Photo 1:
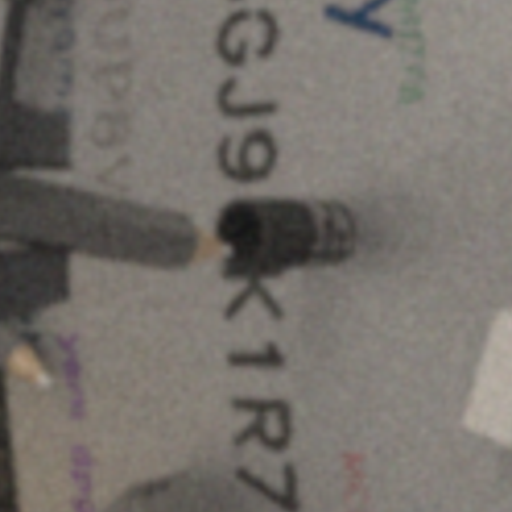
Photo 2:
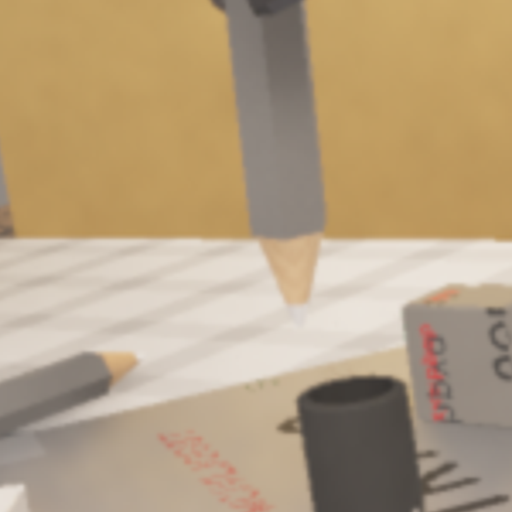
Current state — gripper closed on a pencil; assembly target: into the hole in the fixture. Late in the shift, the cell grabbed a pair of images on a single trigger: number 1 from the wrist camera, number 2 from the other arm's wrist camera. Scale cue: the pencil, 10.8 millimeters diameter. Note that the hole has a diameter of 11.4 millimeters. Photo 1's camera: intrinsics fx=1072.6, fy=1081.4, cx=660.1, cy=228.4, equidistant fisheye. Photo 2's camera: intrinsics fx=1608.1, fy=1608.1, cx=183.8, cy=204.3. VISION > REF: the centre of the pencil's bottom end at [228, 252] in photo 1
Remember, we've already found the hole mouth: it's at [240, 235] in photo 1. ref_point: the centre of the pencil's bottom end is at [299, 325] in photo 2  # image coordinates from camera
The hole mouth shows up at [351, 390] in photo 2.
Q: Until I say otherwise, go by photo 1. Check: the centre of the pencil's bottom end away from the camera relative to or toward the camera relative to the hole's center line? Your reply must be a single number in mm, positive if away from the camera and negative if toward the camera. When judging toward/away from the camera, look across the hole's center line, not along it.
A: -4.6

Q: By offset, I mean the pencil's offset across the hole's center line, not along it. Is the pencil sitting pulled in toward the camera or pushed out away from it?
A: Pulled in toward the camera, 4.6 mm.

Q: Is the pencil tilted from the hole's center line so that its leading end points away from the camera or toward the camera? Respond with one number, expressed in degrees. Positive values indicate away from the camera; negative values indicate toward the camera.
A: 0

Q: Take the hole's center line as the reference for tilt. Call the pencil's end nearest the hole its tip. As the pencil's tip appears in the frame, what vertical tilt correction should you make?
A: Tip tilted up

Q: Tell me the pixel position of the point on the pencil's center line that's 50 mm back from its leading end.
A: [22, 210]

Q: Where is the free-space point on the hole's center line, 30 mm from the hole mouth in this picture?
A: [132, 237]

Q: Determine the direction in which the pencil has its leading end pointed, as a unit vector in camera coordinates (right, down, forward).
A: [0.30, 0.14, 0.94]

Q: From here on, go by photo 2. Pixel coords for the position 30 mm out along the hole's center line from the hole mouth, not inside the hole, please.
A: [316, 166]

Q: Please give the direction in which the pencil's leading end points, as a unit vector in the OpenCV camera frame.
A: [0.12, 0.95, 0.29]

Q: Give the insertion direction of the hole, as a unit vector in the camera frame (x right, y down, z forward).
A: [0.16, 0.98, 0.15]

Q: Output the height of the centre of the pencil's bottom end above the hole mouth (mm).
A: 9.2 mm

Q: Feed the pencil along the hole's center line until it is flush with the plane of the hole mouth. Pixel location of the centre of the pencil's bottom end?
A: [310, 392]

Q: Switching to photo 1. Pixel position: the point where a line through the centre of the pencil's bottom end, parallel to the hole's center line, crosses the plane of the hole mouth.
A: [258, 250]

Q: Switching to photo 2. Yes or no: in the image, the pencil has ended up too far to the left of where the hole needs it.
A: Yes

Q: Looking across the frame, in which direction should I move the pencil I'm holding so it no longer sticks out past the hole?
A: To the right.
